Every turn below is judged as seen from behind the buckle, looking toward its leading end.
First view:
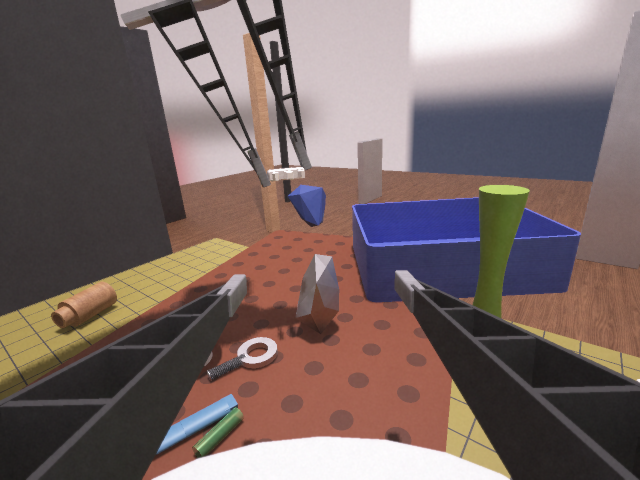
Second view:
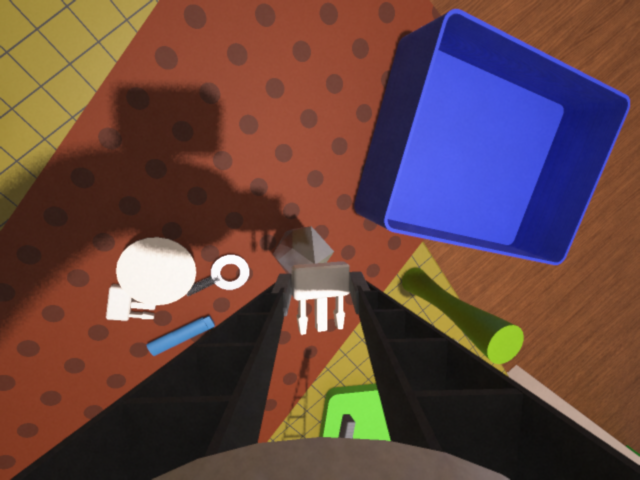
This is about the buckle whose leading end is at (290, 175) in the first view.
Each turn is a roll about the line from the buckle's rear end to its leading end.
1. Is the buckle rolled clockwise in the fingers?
no

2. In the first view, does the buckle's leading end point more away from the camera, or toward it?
toward
